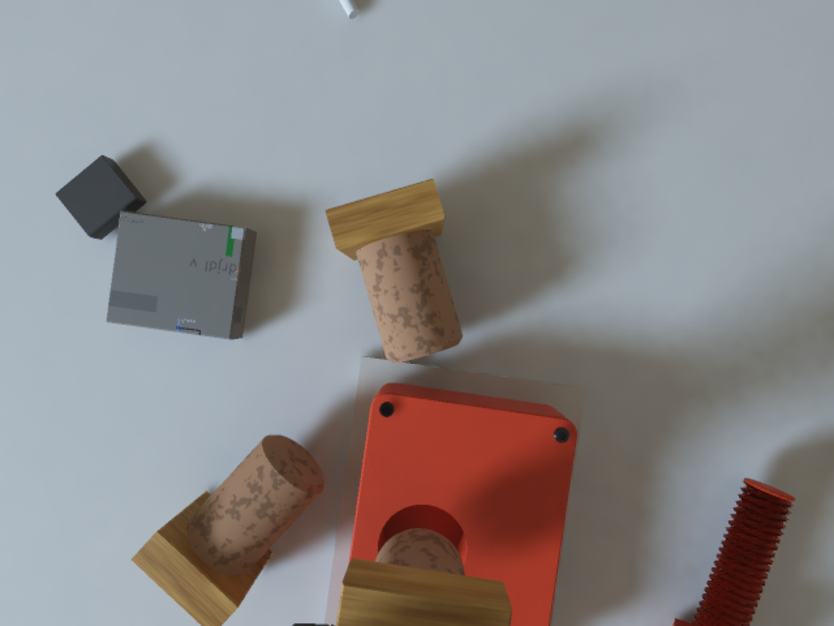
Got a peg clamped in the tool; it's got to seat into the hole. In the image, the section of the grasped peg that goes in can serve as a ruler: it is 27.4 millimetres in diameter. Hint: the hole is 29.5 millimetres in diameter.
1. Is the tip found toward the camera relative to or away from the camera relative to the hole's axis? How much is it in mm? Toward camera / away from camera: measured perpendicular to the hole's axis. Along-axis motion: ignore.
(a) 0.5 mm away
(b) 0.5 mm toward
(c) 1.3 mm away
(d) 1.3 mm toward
c
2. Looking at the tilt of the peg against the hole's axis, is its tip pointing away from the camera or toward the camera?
away
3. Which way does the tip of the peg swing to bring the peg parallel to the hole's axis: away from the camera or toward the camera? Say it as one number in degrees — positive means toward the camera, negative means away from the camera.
5
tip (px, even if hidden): (418, 572)
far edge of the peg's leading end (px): (417, 612)
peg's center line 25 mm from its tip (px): (417, 615)
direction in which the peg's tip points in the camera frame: [0.02, 0.08, 1.00]
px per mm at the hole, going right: 3.0
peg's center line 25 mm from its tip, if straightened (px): (417, 623)
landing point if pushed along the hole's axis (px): (419, 552)
